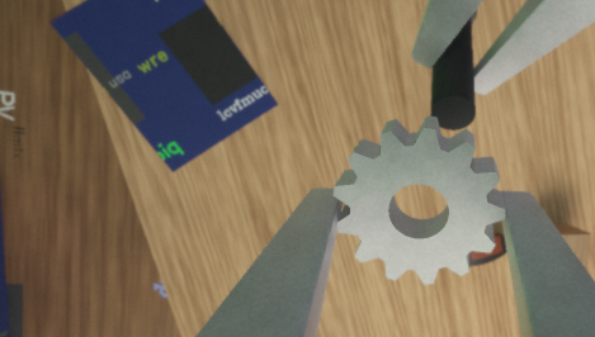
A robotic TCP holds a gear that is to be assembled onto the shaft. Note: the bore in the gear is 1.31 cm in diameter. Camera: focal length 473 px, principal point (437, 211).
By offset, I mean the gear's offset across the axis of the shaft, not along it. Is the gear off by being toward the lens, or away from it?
Toward the lens, 4.4 mm.

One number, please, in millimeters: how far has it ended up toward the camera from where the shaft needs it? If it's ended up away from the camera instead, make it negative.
+4.4 mm

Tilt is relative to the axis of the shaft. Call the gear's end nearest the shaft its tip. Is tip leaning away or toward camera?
away

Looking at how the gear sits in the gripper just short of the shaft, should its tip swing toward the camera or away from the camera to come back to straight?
Its tip should swing 29° toward the camera.

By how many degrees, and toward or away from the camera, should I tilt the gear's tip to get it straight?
29 degrees, toward the camera.

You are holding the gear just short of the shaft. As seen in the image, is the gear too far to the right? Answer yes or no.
No

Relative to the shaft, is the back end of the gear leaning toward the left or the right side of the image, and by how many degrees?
Toward the left side, 2 degrees
